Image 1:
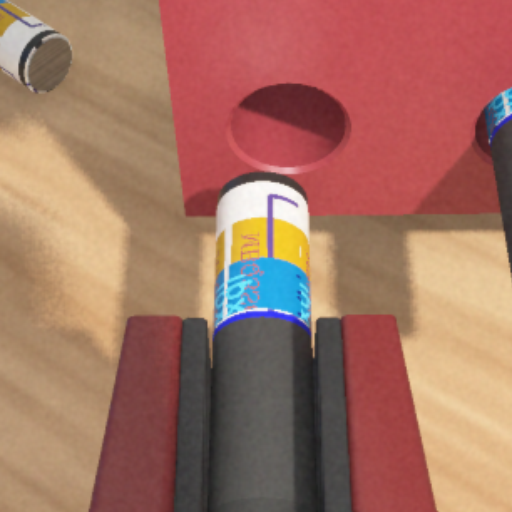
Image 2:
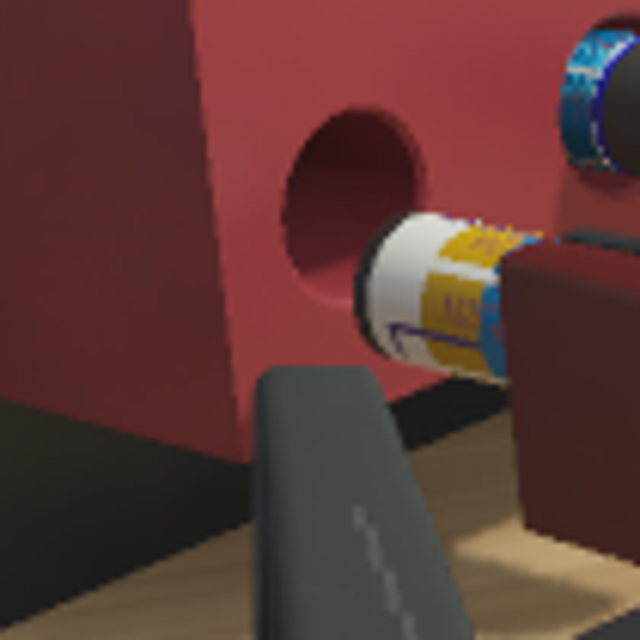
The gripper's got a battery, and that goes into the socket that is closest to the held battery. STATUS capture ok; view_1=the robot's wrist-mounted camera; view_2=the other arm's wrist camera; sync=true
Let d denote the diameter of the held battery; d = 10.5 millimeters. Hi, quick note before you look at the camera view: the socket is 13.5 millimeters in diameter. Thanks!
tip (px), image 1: [262, 200]
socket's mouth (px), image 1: [288, 131]
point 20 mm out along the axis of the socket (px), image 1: [290, 267]
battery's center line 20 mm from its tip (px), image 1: [262, 344]
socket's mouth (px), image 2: [355, 207]
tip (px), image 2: [402, 284]
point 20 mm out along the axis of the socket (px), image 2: [559, 248]
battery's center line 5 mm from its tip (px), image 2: [453, 296]
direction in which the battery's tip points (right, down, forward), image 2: [-0.66, -0.07, 0.75]
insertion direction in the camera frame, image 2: [-0.66, -0.07, 0.75]
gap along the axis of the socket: 7.3 mm
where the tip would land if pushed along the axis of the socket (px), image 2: [330, 268]
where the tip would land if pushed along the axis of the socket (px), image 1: [262, 153]
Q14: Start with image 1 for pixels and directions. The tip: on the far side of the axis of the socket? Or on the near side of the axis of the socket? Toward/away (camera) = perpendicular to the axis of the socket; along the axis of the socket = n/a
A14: far side
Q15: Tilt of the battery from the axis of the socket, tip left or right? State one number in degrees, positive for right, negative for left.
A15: 0
